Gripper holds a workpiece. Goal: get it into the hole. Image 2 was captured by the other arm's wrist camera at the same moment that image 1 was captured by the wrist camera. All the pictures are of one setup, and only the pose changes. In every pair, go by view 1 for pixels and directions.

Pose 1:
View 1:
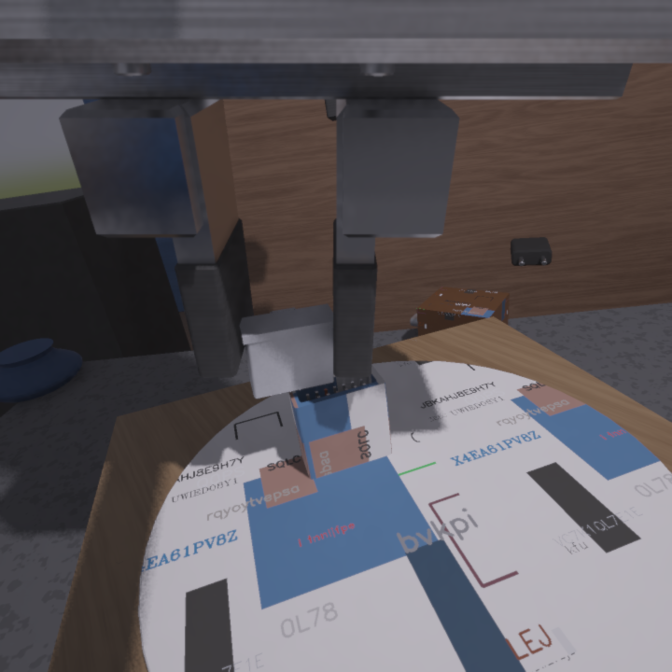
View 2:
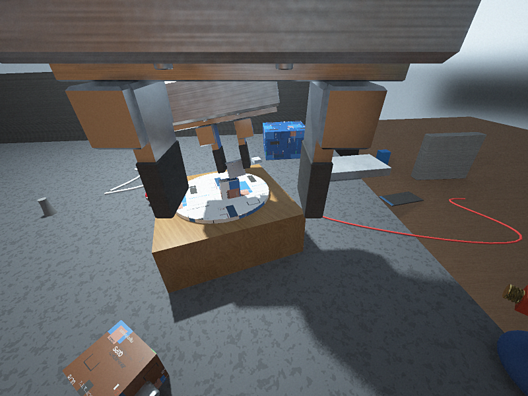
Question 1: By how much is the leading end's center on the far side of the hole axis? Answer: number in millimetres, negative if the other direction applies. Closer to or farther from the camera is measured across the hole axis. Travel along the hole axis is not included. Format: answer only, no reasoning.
0.0

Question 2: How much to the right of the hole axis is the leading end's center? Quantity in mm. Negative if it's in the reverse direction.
-10.8

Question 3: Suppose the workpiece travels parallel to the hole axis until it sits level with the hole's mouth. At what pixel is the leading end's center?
(294, 392)

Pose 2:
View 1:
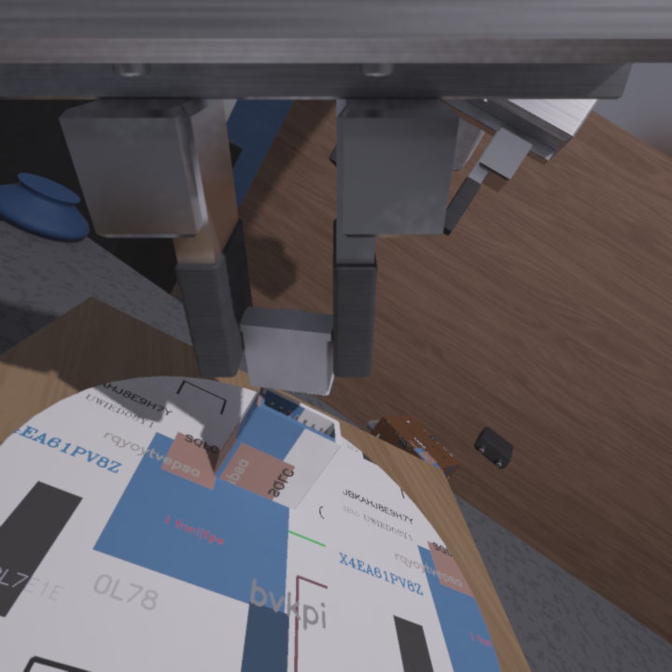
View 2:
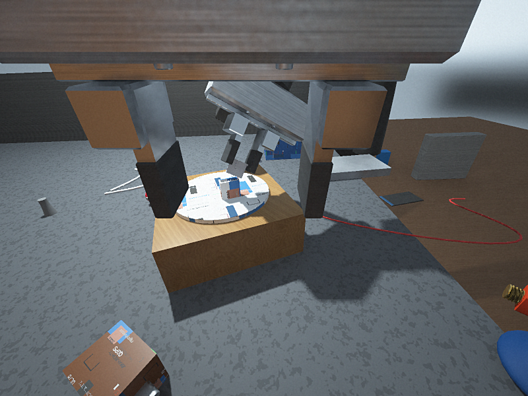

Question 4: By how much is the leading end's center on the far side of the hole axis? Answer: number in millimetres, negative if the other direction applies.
1.0

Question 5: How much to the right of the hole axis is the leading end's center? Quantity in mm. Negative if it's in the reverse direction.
-6.4

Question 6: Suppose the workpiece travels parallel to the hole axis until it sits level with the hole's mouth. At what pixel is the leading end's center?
(281, 399)

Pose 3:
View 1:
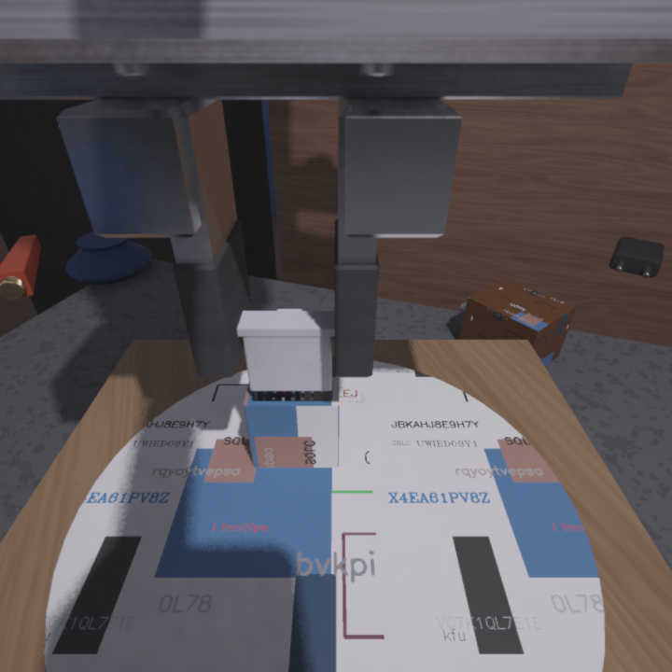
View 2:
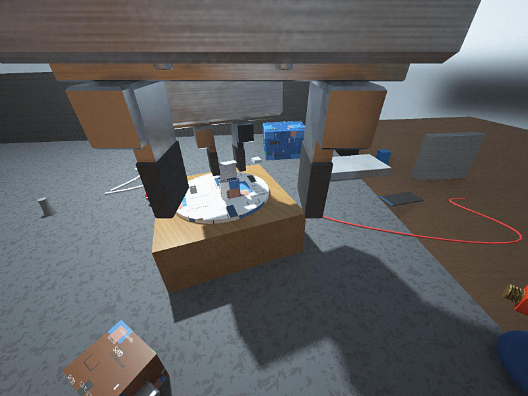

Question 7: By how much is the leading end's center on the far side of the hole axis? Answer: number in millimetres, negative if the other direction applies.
0.0

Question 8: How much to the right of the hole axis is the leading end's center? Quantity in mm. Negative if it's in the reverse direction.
0.0

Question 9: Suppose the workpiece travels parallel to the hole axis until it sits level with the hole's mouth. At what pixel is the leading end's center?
(292, 391)

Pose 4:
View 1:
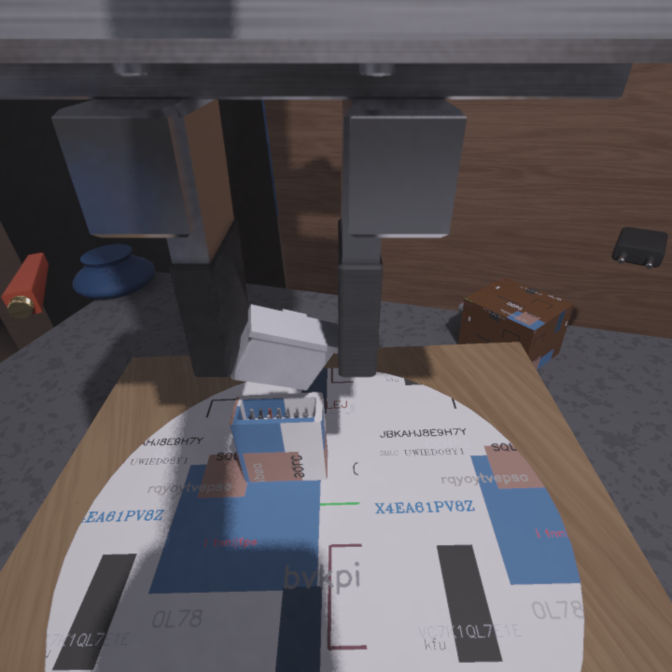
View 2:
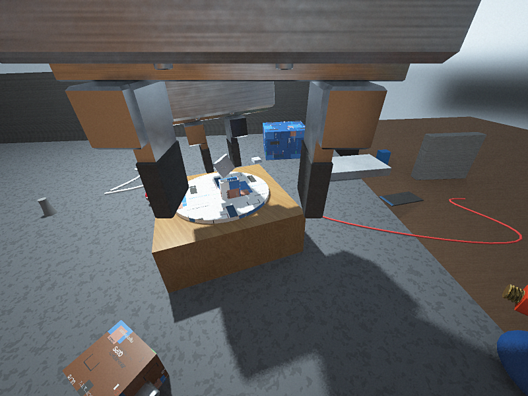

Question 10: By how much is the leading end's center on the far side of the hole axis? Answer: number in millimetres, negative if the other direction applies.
2.3

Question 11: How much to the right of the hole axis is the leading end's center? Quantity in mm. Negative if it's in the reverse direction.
-0.4

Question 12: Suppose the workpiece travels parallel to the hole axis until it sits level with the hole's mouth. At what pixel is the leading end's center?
(275, 402)
